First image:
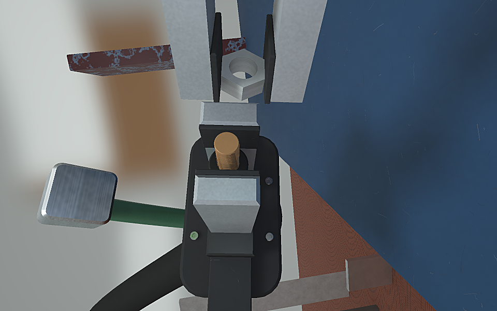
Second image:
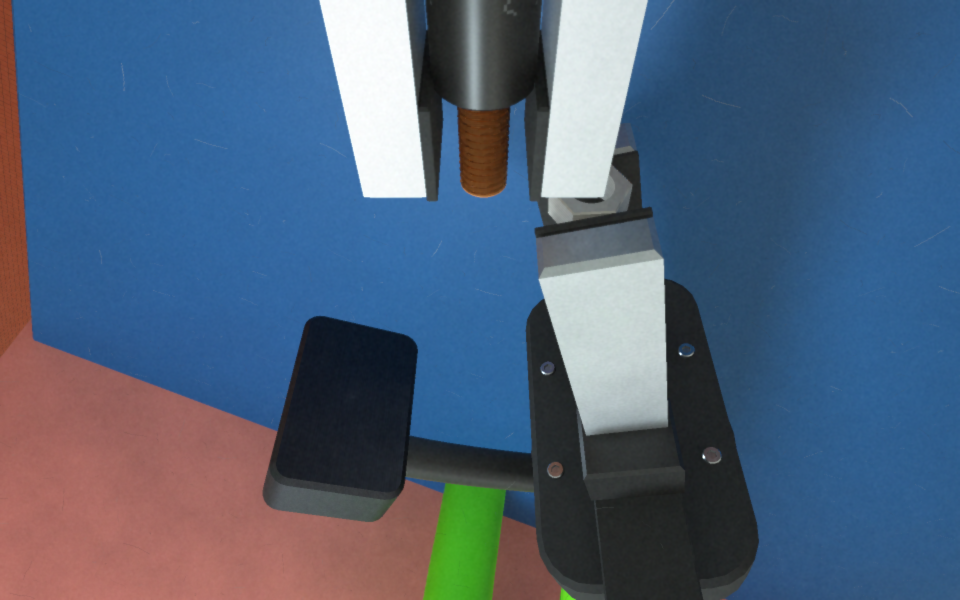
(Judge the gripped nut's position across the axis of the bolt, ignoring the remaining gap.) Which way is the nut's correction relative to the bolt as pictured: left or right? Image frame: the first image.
Left

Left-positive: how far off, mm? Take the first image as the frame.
-5 mm

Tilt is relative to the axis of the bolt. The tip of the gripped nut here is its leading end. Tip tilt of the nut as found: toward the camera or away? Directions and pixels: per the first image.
As found, the tip is tilted 4° toward the camera.

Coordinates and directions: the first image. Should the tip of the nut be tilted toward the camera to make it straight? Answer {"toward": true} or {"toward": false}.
{"toward": false}

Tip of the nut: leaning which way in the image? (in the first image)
Left

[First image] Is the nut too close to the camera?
No.

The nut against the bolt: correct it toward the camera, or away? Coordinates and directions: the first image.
toward the camera

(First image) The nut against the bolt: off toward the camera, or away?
away
